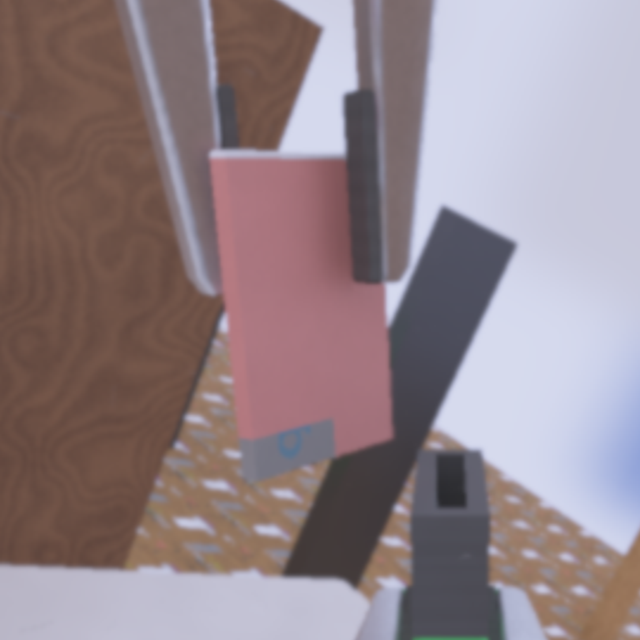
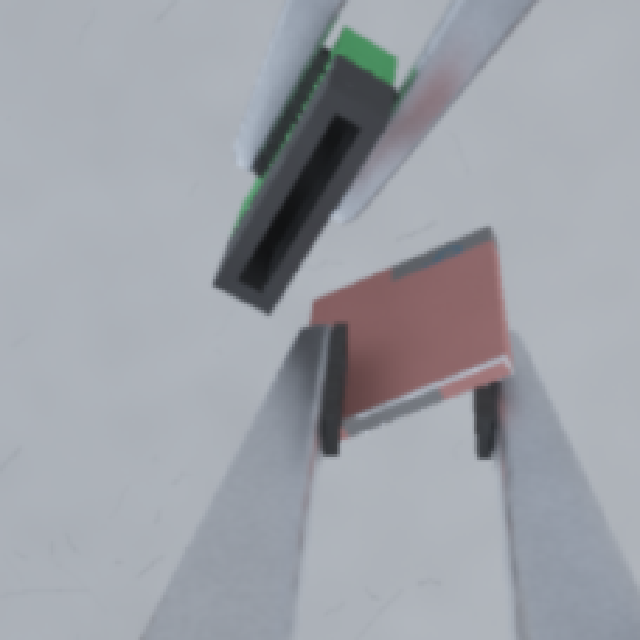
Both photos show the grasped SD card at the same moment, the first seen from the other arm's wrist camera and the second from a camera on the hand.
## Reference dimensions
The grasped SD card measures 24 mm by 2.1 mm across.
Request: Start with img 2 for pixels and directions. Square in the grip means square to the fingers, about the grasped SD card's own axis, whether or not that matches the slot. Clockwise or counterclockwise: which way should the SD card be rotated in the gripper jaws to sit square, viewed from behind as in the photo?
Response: Clockwise
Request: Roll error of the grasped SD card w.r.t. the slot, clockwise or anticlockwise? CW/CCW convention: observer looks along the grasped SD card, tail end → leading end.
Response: Clockwise
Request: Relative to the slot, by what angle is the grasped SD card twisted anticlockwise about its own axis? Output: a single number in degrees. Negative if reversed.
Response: -34
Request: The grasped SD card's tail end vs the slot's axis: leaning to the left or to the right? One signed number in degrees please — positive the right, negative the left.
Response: 1
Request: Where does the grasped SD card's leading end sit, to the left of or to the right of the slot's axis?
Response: Right
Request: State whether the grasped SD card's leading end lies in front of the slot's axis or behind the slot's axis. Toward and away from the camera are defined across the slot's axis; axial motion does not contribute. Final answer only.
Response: Behind
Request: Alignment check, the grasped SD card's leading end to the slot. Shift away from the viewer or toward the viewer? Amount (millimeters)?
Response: Toward, 4.6 mm
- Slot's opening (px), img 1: [450, 478]
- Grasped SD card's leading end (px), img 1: [322, 458]
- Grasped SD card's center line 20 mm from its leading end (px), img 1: [310, 275]
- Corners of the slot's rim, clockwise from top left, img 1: [436, 453], [464, 453], [467, 508], [433, 508]
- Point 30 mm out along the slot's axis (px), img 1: [450, 200]
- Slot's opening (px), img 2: [297, 206]
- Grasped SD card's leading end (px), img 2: [403, 269]
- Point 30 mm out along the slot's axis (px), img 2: [265, 322]
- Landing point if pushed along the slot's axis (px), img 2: [404, 260]
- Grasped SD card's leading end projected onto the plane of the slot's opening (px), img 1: [323, 480]
